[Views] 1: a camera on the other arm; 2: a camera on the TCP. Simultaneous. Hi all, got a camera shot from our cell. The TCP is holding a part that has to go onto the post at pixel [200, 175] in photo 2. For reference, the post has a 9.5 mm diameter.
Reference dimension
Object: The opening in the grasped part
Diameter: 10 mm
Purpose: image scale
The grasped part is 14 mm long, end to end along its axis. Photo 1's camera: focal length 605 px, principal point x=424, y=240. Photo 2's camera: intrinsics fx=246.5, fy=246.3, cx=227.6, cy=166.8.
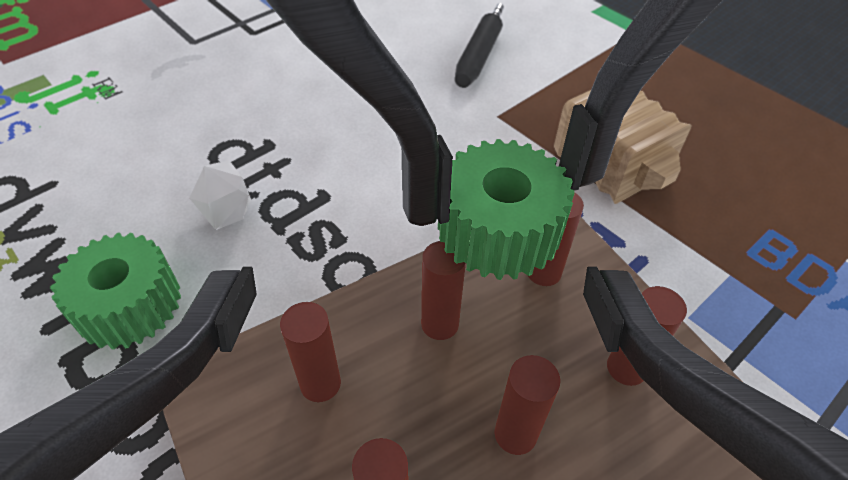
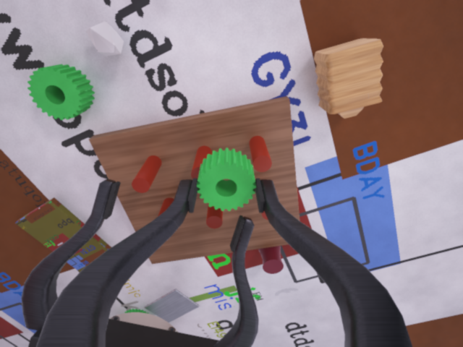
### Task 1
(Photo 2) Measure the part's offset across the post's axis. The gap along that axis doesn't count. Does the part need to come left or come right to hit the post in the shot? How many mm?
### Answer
Left, 13 mm
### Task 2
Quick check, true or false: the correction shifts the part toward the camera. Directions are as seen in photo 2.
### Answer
False
